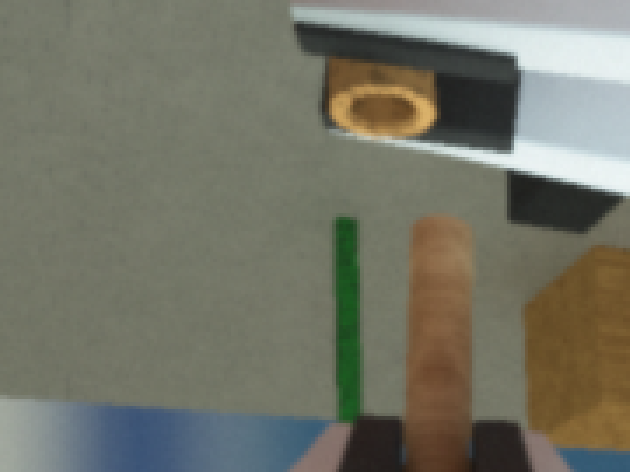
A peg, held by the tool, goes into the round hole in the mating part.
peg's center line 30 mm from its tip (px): [438, 409]
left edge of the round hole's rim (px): [350, 112]
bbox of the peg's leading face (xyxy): [410, 214, 473, 252]
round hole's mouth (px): [383, 113]
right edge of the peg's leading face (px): [473, 235]
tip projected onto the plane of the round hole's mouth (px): [438, 92]
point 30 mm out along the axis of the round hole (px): [387, 293]
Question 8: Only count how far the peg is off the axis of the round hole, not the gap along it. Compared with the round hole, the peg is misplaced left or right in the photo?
Right
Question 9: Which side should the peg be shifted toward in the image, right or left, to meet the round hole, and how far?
Left, 8.8 mm
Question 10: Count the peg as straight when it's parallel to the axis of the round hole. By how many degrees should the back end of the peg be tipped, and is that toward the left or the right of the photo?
3°, toward the right.
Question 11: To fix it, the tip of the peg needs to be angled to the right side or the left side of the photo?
It needs to be angled to the left side.
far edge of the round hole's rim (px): [384, 129]
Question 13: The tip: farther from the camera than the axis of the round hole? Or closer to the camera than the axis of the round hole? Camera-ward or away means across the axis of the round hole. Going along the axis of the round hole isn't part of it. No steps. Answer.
closer
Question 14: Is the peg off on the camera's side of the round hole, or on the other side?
the camera's side
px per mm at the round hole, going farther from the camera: 3.2
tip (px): [442, 234]
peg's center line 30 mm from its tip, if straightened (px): [448, 423]
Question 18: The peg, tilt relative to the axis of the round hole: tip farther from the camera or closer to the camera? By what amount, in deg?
farther, 12°
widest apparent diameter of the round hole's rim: 66 px
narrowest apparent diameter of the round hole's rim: 33 px
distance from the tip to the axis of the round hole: 11.2 mm
